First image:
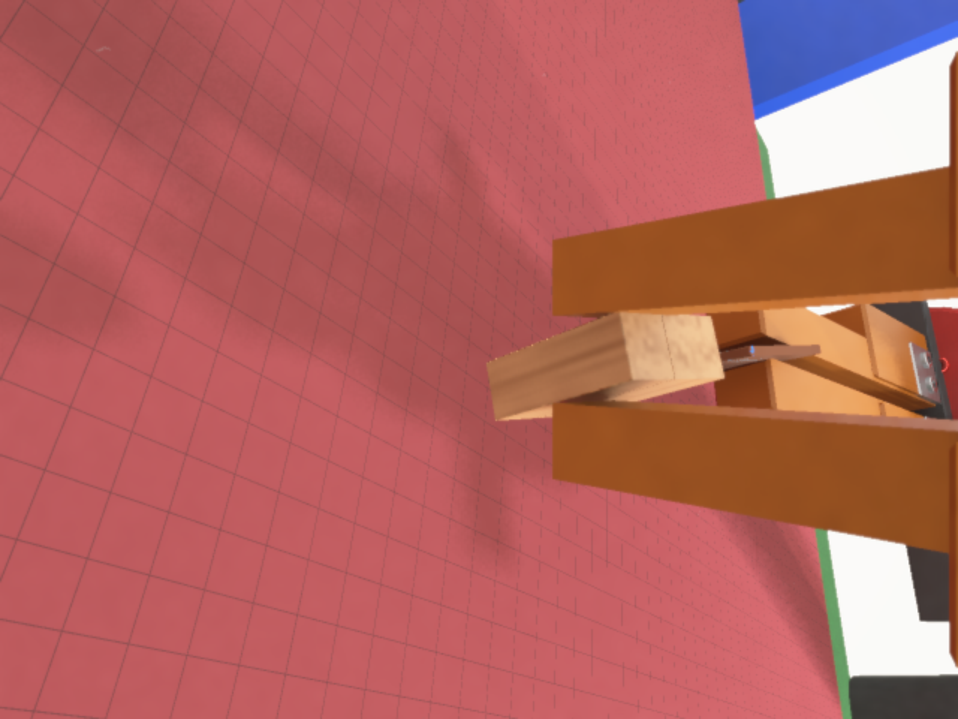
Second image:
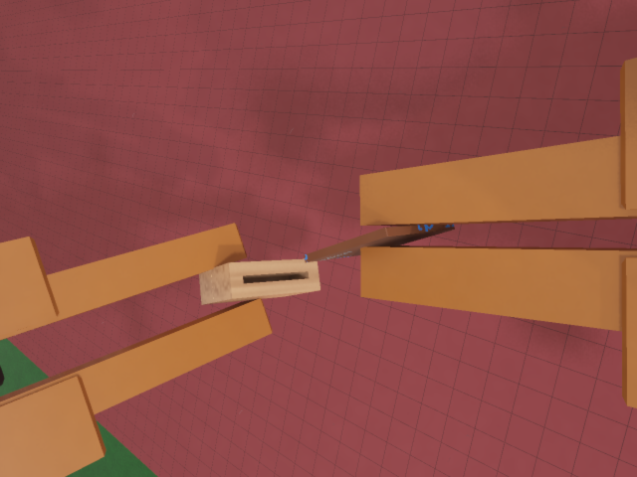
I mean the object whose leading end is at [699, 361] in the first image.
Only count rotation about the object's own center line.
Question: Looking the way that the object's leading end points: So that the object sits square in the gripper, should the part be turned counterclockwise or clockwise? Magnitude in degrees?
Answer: 4 degrees clockwise
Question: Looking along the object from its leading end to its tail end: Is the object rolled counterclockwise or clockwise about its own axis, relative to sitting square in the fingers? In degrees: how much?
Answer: 4 degrees clockwise
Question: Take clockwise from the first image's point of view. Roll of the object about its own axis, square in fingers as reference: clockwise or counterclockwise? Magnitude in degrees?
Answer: 4 degrees clockwise
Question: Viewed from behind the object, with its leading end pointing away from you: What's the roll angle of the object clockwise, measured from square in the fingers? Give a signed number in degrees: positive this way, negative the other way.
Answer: -4
